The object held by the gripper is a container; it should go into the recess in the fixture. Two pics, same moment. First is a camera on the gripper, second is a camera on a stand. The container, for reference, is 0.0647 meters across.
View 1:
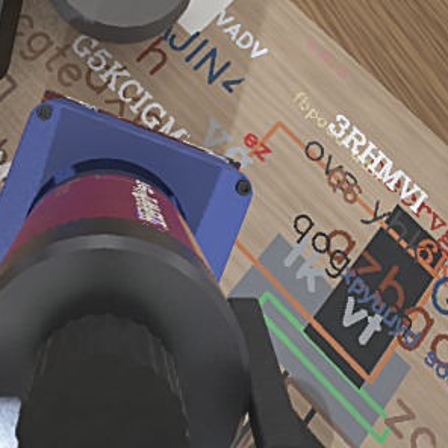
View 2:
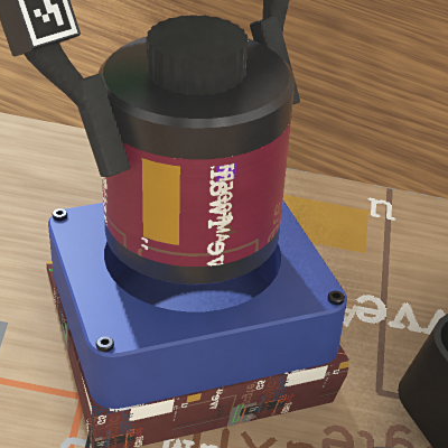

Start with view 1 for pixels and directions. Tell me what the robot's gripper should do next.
It's lined up and straight, so slide it straight in.
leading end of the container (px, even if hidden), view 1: (105, 252)
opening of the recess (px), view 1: (105, 241)
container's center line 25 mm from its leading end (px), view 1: (104, 287)
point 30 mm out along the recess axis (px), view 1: (104, 278)
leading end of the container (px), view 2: (192, 232)
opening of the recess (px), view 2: (192, 252)
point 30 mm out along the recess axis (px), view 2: (194, 186)
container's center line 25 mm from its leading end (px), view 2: (193, 175)
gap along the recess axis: 9 mm
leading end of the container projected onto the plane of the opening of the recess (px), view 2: (191, 251)
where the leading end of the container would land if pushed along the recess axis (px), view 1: (105, 242)
